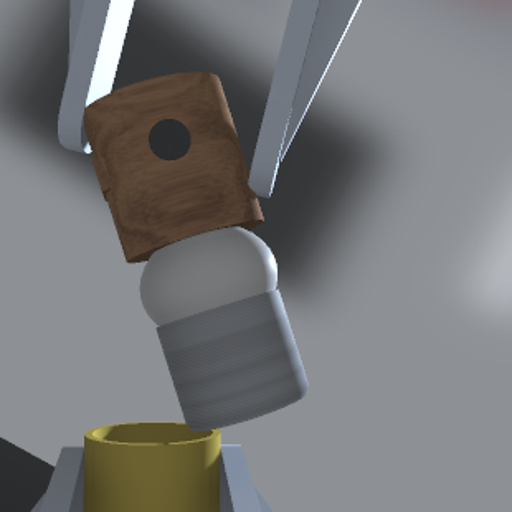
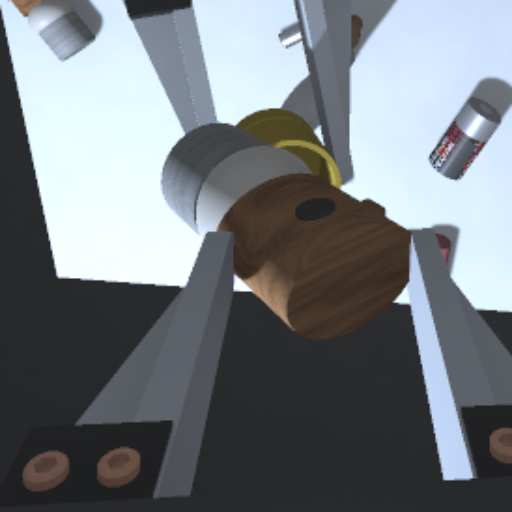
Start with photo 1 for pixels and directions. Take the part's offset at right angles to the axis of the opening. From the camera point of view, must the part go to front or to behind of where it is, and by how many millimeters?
To behind, 13.0 mm

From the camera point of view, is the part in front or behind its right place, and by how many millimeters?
In front, 13.0 mm

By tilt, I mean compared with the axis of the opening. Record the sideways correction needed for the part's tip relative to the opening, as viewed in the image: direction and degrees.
Left, 18°

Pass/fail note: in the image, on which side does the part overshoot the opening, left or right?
Right

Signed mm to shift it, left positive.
21.4 mm

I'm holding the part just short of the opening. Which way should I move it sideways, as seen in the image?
Left.
